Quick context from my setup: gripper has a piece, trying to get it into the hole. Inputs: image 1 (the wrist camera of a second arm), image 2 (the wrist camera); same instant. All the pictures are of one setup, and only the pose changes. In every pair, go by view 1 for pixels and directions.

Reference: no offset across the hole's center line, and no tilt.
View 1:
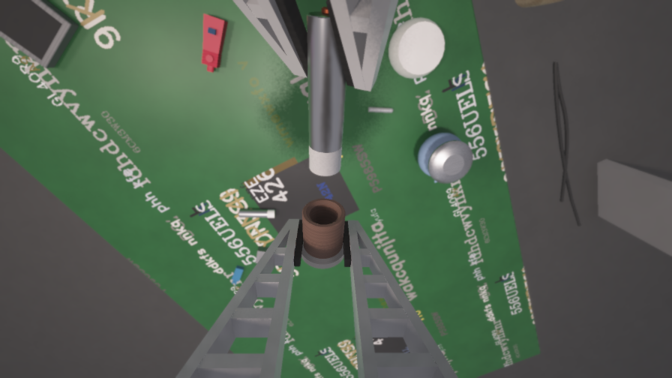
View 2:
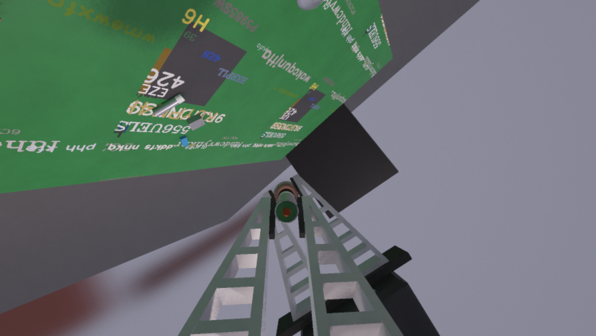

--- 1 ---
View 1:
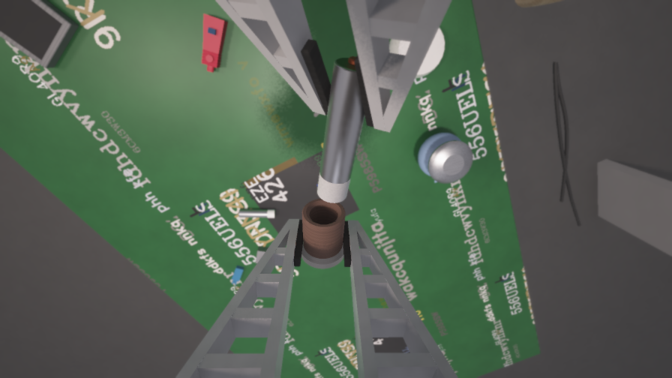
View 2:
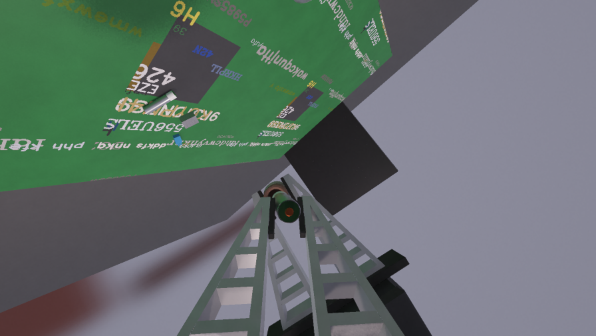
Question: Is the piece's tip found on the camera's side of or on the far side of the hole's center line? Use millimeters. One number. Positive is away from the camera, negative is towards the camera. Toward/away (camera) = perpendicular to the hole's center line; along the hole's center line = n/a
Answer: -1.8
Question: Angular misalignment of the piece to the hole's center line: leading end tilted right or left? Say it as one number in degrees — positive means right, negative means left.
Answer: -5
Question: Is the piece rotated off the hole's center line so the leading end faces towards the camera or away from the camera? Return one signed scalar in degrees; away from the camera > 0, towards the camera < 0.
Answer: 3
